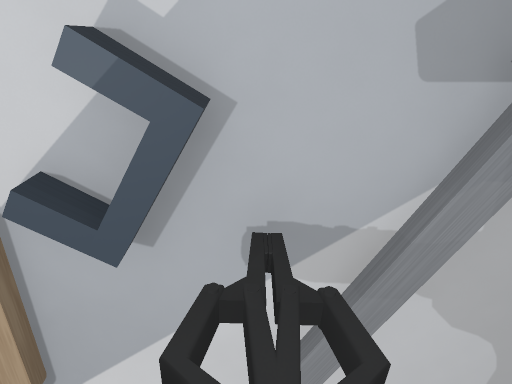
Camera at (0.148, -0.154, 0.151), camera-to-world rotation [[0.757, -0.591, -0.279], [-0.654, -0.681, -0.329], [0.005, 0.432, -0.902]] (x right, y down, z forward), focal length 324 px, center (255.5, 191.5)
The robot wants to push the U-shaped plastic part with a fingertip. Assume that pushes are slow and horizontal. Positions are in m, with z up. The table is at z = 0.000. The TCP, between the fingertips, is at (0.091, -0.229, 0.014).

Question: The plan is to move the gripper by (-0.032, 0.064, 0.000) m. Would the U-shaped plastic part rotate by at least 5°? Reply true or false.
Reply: true

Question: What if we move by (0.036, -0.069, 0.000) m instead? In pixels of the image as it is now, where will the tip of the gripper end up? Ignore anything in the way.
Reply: (397, 286)

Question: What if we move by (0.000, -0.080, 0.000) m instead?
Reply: (353, 327)

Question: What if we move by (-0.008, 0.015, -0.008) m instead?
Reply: (234, 223)

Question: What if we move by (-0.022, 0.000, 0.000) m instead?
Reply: (234, 264)

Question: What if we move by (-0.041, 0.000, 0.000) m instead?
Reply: (208, 283)

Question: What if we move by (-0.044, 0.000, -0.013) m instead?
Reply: (207, 271)
